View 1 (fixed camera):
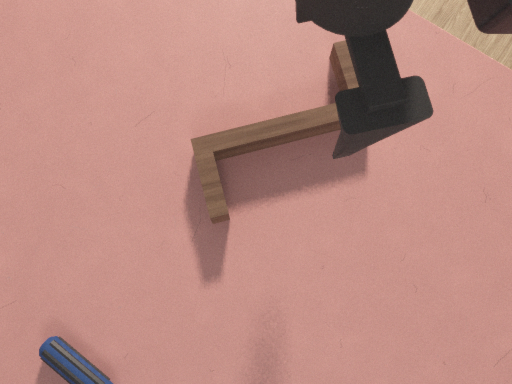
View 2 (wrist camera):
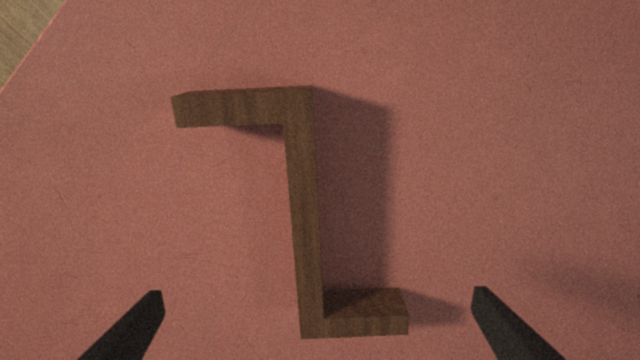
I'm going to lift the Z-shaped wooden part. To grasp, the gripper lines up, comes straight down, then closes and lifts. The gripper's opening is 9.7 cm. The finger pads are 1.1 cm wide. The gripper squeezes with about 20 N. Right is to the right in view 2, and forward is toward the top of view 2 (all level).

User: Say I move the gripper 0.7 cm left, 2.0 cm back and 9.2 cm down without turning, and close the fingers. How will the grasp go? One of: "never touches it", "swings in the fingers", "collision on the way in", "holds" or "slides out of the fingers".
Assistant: holds
